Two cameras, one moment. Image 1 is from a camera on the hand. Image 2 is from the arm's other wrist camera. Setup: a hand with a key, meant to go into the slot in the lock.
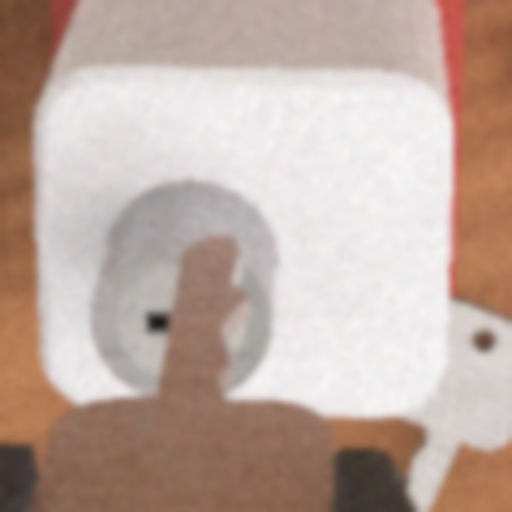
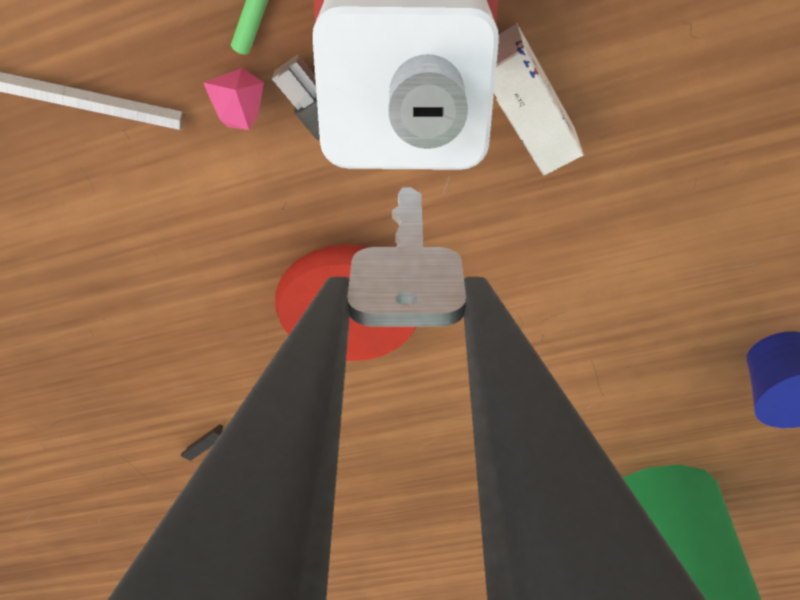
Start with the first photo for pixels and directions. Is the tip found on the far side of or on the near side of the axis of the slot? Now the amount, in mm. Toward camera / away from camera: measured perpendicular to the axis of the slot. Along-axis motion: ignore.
near side, 14.9 mm

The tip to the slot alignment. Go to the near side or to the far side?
far side
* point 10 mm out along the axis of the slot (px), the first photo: [171, 384]
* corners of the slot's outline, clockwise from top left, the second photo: [412, 106], [443, 106], [443, 117], [412, 116]
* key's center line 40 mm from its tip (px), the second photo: [406, 299]
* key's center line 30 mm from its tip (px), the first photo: [192, 454]

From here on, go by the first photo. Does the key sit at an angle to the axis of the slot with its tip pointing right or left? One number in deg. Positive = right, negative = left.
0
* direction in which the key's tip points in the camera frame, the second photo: [0.00, -0.61, 0.80]
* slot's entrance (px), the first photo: [181, 323]
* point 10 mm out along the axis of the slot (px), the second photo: [429, 129]
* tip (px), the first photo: [221, 244]
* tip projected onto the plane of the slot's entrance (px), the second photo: [406, 170]
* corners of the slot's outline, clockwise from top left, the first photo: [145, 311], [216, 313], [216, 335], [146, 333]
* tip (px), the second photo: [406, 191]
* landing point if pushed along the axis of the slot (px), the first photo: [229, 188]
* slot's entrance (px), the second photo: [428, 111]

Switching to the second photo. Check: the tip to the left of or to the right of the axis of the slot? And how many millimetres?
left, 5.3 mm
